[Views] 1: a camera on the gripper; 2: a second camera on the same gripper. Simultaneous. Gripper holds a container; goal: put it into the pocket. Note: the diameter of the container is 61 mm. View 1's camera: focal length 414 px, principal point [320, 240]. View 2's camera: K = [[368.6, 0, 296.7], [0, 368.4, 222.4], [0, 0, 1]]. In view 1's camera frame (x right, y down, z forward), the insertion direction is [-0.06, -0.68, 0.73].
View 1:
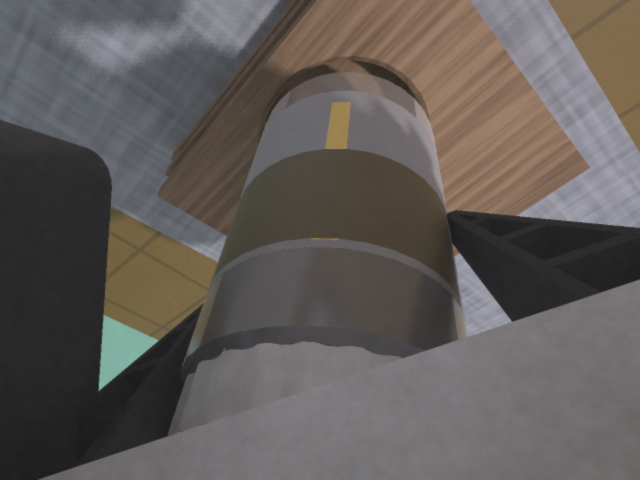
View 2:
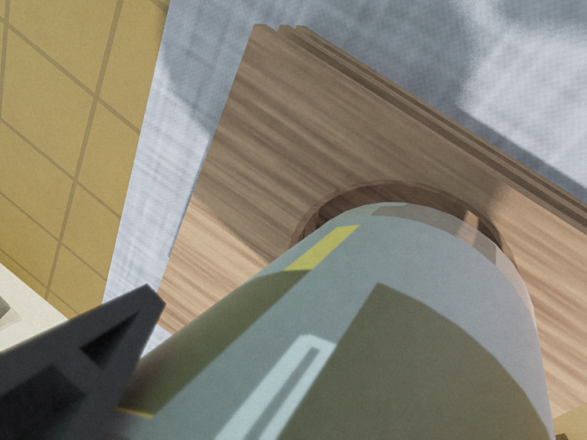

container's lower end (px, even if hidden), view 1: [347, 152]
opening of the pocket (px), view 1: [344, 144]
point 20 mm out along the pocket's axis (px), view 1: [350, 173]
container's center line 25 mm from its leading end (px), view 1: [343, 196]
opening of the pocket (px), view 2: [390, 285]
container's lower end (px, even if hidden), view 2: [399, 311]
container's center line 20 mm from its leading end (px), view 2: [378, 355]
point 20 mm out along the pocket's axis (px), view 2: [378, 330]
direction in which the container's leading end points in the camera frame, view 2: [0.46, -0.29, 0.84]
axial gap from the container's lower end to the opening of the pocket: 13 mm
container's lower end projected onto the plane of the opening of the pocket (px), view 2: [404, 284]
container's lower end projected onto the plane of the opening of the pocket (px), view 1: [343, 134]

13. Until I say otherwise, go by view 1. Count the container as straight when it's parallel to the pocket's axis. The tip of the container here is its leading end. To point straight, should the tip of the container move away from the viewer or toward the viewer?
away

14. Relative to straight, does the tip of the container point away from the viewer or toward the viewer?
toward

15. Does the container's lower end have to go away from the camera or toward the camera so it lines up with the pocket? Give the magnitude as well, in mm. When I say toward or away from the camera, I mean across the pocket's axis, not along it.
away, 4 mm

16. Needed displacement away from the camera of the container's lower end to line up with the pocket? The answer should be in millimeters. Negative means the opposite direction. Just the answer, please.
4

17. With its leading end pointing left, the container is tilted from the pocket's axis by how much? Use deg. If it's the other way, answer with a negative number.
-10

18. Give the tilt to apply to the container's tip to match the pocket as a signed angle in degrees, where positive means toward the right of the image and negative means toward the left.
-10°

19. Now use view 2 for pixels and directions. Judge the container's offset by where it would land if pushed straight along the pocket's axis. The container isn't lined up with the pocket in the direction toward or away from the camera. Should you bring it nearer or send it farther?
Farther
